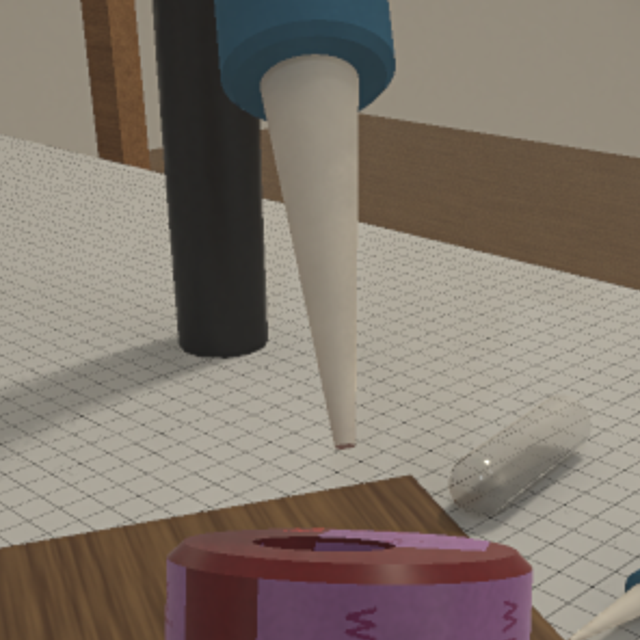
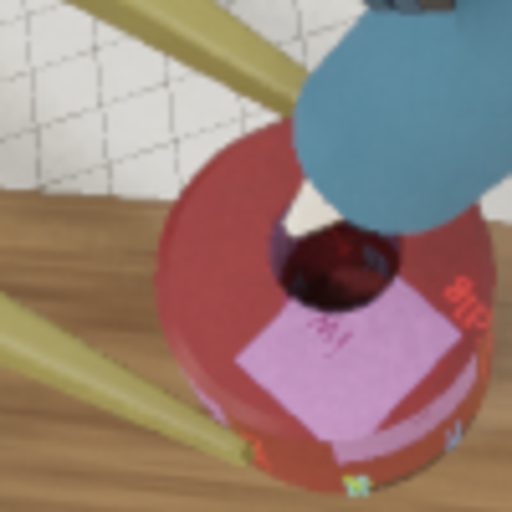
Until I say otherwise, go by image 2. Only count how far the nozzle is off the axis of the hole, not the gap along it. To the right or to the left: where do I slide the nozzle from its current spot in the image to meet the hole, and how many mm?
To the right, 3 mm
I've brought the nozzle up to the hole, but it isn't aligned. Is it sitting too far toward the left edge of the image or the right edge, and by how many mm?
The left edge, 3 mm
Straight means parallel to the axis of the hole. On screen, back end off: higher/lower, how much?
Lower, 2°
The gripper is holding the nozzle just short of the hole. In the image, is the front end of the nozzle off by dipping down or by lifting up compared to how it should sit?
up
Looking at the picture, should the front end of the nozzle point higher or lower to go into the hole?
lower
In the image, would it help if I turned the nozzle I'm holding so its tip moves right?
Yes
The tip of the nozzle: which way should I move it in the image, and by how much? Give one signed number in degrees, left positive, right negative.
-17°
